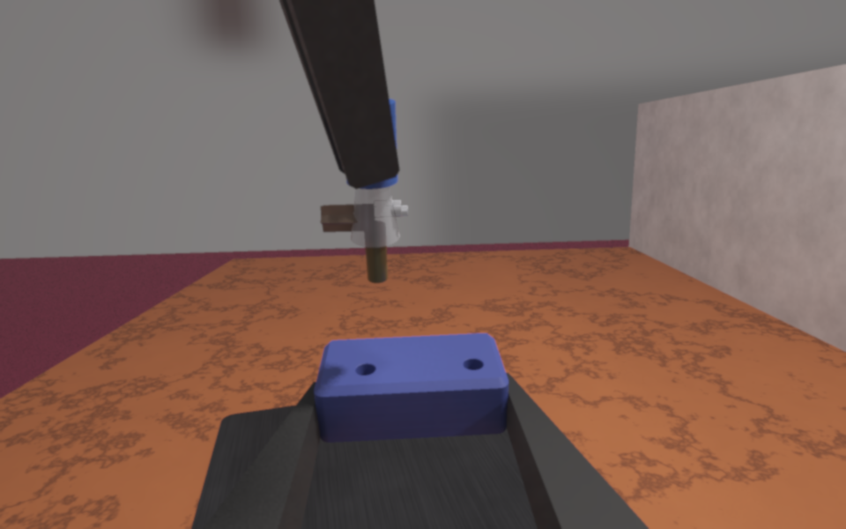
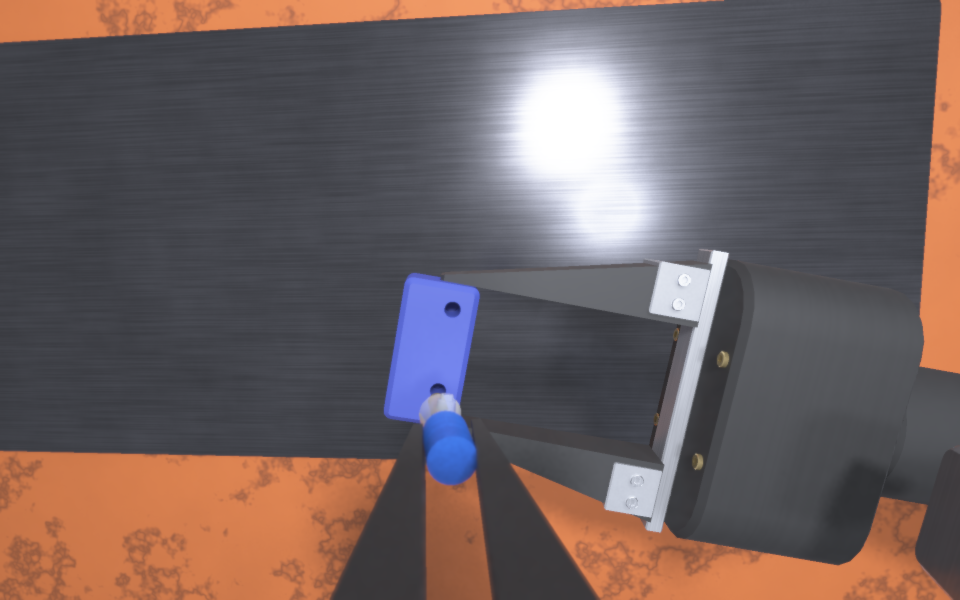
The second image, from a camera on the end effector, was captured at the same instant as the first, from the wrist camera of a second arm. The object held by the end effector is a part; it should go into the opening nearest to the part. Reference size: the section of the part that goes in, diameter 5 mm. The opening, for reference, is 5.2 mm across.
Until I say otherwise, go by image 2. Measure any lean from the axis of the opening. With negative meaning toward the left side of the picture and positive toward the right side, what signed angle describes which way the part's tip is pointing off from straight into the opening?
-5°

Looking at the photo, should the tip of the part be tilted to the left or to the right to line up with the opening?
To the right.

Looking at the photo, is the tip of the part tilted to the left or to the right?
To the left.

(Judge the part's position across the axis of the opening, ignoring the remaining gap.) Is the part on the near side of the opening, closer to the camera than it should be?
Yes

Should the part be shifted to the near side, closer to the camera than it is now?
No

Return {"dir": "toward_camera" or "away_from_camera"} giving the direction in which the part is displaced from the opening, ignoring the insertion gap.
{"dir": "toward_camera"}
